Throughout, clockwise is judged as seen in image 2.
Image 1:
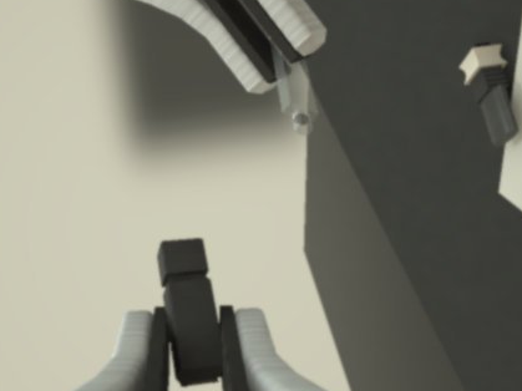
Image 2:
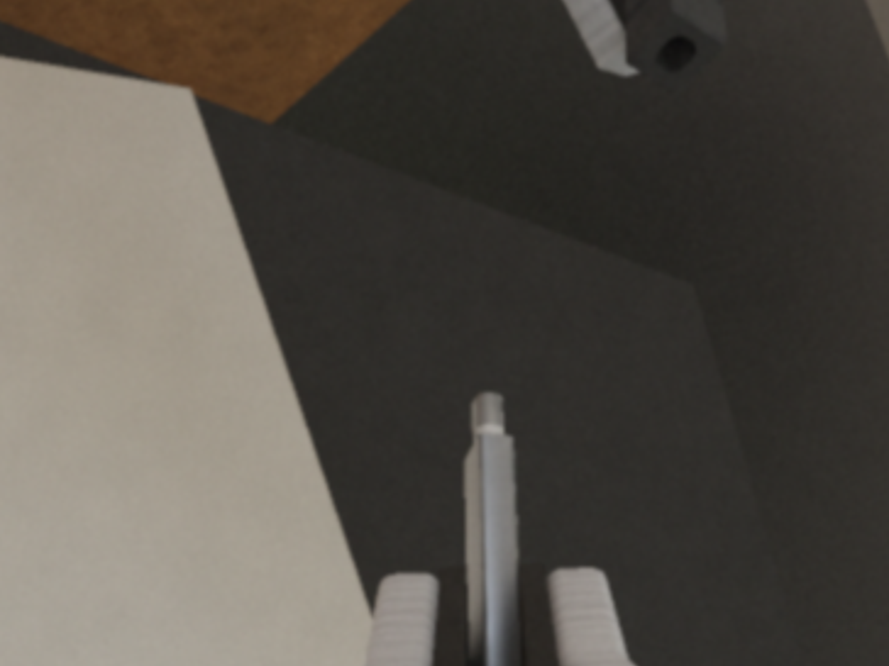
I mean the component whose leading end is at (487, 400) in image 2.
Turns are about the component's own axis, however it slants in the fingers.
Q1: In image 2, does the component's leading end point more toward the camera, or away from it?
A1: Away
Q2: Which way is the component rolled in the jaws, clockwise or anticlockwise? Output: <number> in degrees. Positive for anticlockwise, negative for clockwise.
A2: -13.0
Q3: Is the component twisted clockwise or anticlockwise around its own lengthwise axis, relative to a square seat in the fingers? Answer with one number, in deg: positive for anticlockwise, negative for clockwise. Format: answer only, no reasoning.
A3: -13.0
